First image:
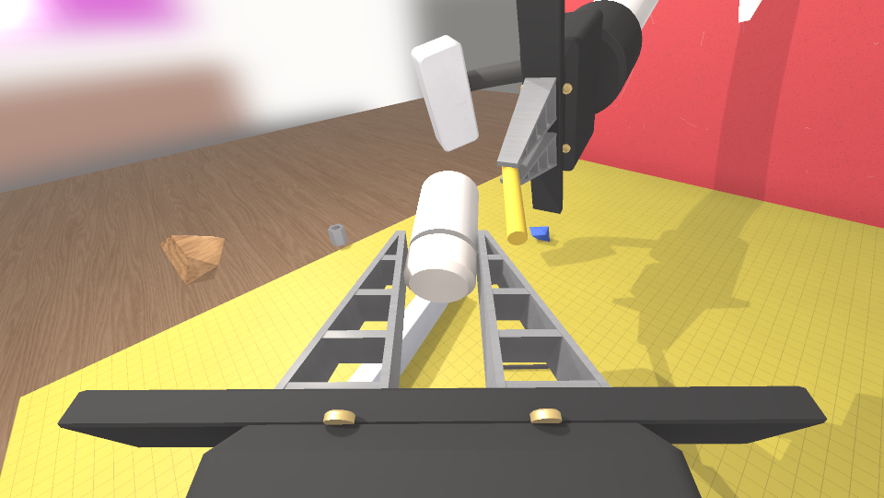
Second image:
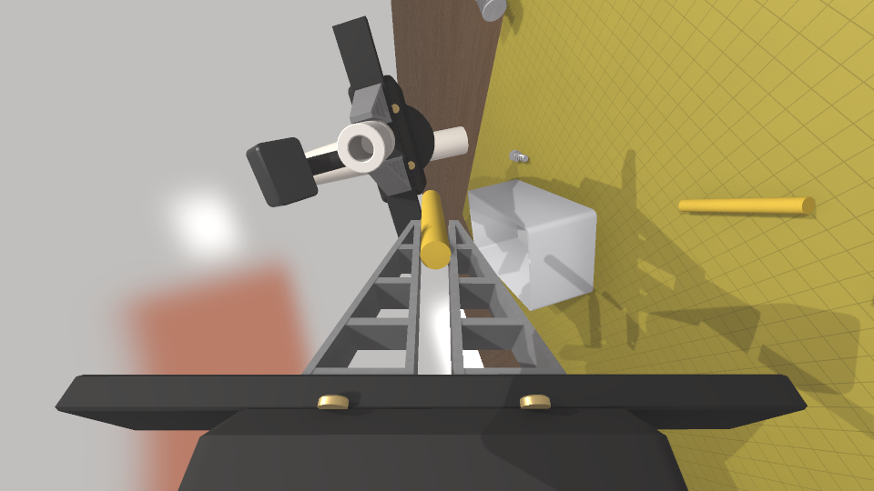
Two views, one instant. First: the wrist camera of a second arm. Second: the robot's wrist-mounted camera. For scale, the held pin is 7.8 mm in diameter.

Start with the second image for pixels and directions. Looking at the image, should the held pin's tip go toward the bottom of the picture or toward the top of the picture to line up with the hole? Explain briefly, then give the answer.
Tip at (431, 199), hole at (361, 149)
Gap along the axis ≈ 2.4 mm
Pushed straight in, it lands at (431, 197)
Its miss has a component of 48.6 px toward the bottom of the picture
Scale that way ≈ 2.42 px/mm
Offset = 48.6 / 2.42 = 20.1 mm
Final answer: Up
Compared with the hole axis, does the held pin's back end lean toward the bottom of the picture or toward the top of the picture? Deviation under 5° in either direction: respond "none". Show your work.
Tip at (431, 199)
50 mm back along its center line: (434, 243)
If it were straight, that would be at (429, 246)
The difference has a component of 3.6 px toward the top of the picture
At about 3.31 px/mm, that's 3.6 / 3.31 = 1.1 mm
Its back end leans asin(1.1 / 50) = 1° that way, so its tip points toward the bottom of the picture
Final answer: none
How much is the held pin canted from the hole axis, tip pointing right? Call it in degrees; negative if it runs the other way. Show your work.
Tip at (431, 199)
50 mm back along its center line: (434, 243)
If it were straight, that would be at (429, 246)
The difference has a component of 5.2 px right
At about 3.61 px/mm, that's 5.2 / 3.61 = 1.4 mm
Its back end leans asin(1.4 / 50) = 2° that way, so its tip points left
Final answer: -2
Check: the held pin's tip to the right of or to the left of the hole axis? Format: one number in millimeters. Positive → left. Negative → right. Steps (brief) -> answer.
Tip at (431, 199), hole at (361, 149)
Gap along the axis ≈ 2.4 mm
Pushed straight in, it lands at (431, 197)
Its miss has a component of 67.6 px right
Scale that way ≈ 2.41 px/mm
Offset = 67.6 / 2.41 = 28.0 mm
Final answer: -28.0
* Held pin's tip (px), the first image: (517, 238)
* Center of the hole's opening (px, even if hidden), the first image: (449, 194)
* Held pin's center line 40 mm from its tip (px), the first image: (511, 178)
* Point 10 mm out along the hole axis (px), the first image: (452, 176)
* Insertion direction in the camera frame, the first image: [-0.09, 0.76, -0.65]
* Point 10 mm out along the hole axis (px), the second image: (355, 152)
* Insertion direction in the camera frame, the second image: [-0.01, -0.40, 0.92]
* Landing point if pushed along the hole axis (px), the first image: (517, 243)
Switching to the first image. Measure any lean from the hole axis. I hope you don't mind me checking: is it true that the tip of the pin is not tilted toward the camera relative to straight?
No
